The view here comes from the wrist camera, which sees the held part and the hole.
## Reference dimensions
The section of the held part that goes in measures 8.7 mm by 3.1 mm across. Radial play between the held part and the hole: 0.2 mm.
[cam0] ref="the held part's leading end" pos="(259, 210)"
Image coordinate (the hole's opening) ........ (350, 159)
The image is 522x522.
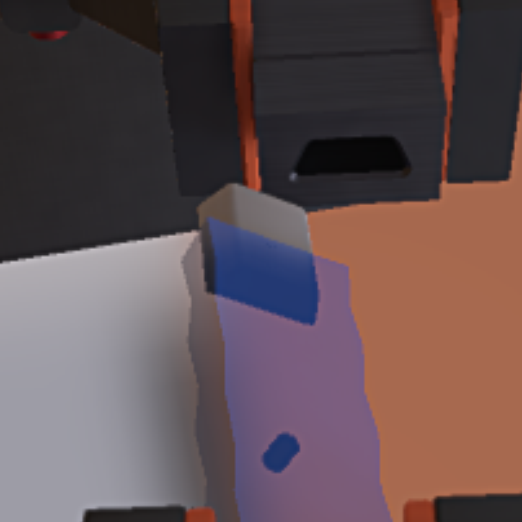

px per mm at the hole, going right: 12.5
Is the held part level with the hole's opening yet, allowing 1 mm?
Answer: no
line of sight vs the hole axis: 40 degrees
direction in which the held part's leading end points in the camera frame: [-0.10, -0.84, 0.53]
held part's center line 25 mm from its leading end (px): (294, 481)
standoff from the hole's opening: 10.9 mm
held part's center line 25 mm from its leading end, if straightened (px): (268, 485)
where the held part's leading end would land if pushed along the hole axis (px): (255, 112)
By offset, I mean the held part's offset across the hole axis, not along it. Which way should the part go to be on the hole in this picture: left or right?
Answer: right
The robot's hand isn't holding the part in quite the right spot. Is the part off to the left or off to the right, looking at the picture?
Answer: It's off to the left.
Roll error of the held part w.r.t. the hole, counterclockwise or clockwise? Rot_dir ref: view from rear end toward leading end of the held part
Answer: clockwise
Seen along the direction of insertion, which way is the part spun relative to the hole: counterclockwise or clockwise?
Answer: It's spun clockwise.
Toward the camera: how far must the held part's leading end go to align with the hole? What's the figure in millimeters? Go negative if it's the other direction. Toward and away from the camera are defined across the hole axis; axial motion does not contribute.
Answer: -5.0
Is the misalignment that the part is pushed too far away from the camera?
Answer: No
